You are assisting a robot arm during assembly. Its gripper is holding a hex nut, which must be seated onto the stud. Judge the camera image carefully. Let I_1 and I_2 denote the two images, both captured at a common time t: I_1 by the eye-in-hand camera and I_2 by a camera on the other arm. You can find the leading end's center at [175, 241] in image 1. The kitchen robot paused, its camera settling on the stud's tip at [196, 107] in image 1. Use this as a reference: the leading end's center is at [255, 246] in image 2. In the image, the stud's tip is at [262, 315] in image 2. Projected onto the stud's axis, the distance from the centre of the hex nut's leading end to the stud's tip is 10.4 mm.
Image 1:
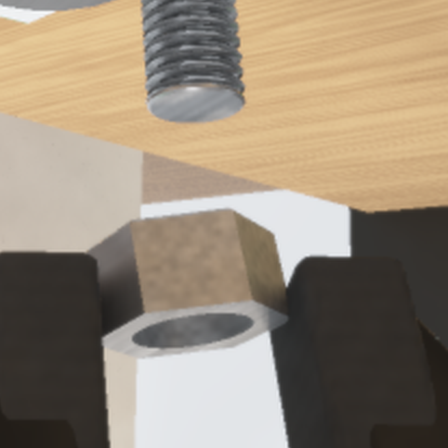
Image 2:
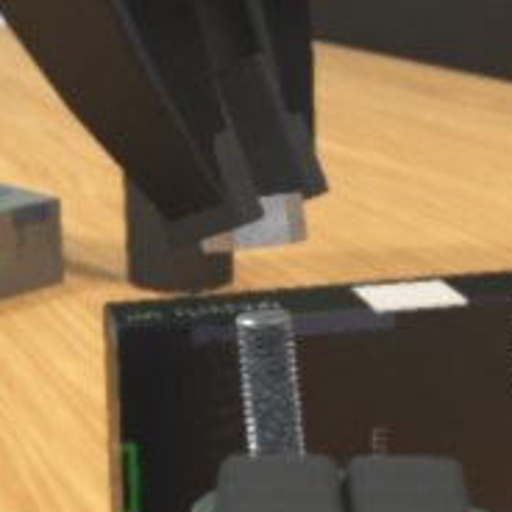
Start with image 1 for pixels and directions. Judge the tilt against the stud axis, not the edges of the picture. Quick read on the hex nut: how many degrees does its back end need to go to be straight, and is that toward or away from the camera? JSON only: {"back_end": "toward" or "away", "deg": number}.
{"back_end": "away", "deg": 3}
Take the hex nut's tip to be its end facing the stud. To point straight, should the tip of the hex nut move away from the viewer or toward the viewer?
toward
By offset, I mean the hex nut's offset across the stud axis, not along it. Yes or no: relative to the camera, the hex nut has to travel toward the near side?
Yes
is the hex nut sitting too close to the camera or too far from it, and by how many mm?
too far from the camera, 1 mm
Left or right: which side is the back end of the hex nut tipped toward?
Right
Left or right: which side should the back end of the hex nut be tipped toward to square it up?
Left
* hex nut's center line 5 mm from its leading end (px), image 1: [188, 306]
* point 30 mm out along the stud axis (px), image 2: [241, 107]
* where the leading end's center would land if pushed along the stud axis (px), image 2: [263, 319]
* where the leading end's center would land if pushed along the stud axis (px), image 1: [167, 111]
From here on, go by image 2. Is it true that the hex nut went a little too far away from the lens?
No
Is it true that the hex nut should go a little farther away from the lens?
Yes
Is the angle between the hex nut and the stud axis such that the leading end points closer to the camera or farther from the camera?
closer
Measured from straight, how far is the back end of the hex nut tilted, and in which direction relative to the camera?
7°, away from the camera
